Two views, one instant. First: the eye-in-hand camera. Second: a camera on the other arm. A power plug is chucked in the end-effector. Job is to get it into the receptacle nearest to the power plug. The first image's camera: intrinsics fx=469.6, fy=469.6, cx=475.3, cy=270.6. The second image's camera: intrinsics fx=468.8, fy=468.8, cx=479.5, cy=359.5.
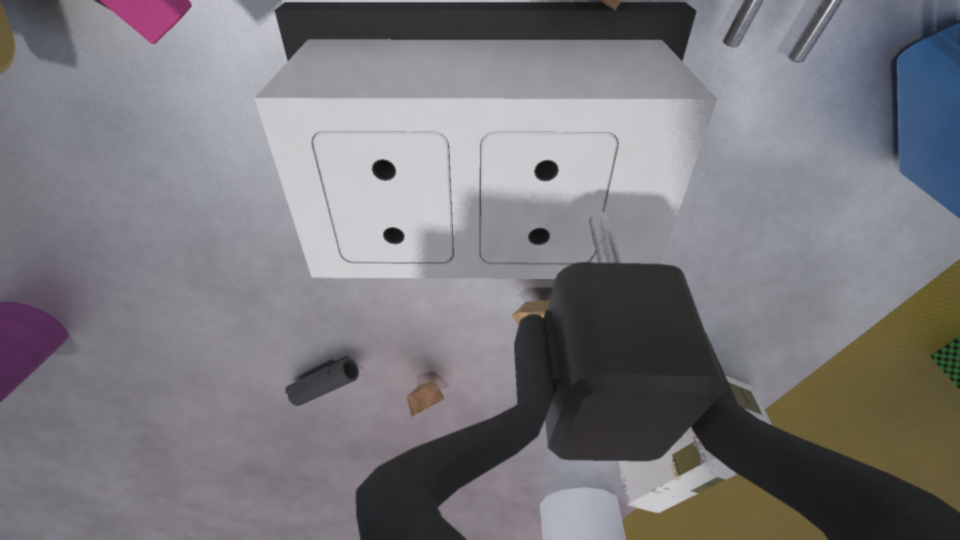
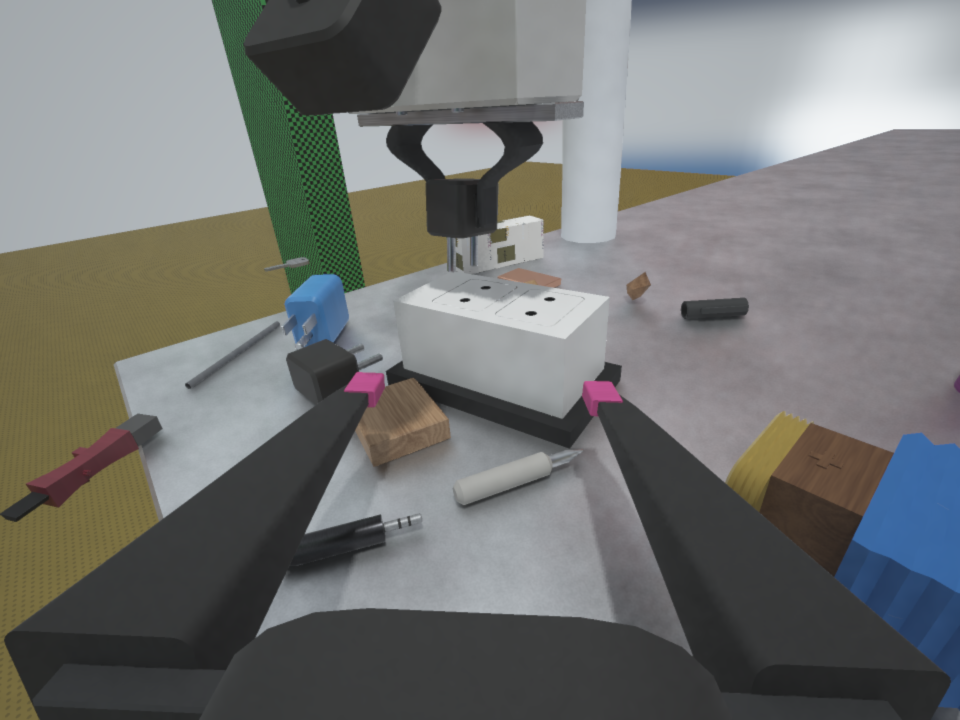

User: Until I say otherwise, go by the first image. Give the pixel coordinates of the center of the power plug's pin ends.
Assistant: (589, 247)
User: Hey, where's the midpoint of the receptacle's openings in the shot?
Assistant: (542, 205)
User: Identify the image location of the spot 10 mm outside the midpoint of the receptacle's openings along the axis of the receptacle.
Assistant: (546, 230)
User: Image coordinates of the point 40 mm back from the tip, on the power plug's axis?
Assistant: (623, 412)
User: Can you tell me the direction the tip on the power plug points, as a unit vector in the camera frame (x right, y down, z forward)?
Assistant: [0.01, -0.76, 0.65]
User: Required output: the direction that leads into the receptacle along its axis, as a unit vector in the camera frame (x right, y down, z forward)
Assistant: [0.01, -0.67, 0.74]
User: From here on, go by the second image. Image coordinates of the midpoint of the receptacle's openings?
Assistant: (475, 293)
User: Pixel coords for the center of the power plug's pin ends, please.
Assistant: (463, 268)
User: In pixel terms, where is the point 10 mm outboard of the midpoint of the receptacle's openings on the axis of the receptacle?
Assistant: (474, 275)
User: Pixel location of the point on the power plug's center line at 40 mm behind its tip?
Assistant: (462, 186)
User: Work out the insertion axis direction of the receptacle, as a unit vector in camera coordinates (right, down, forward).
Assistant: [0.06, 0.87, 0.49]
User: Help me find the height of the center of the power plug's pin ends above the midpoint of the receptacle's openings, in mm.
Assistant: 11 mm
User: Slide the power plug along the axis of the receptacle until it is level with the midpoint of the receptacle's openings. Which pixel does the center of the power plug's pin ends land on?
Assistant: (464, 287)
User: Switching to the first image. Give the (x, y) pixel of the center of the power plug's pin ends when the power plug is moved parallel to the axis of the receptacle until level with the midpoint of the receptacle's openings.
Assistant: (582, 221)
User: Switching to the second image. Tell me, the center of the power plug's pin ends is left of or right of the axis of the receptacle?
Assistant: Left
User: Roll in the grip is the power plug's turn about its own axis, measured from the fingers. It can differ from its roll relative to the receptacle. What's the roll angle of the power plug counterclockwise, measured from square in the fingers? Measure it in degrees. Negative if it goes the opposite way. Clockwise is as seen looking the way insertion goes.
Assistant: 4
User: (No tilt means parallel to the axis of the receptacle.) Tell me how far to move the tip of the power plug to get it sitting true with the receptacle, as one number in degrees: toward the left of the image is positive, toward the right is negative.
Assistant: -4°
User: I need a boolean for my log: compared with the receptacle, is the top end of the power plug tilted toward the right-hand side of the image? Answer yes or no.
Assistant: yes
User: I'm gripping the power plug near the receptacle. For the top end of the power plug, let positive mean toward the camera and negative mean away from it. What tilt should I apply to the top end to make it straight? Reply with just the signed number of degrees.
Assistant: 6
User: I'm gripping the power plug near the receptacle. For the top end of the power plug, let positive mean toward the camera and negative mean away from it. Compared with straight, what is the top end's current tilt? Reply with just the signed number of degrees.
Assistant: -6
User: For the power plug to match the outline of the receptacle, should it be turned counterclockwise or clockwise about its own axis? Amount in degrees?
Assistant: Counterclockwise, 2 degrees
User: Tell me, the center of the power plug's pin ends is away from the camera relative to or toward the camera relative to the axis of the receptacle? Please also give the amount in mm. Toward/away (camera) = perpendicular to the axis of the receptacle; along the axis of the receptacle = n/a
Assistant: Away, 10 mm
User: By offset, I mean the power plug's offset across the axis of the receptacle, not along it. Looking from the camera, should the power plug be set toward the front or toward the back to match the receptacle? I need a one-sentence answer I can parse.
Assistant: It should be set toward the front.
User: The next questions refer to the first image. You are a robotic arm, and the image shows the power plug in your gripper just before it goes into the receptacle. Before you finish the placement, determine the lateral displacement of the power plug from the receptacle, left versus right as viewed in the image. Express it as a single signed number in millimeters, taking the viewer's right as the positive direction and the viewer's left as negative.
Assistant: +9 mm
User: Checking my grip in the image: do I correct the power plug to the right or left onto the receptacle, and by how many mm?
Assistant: Left, 9 mm
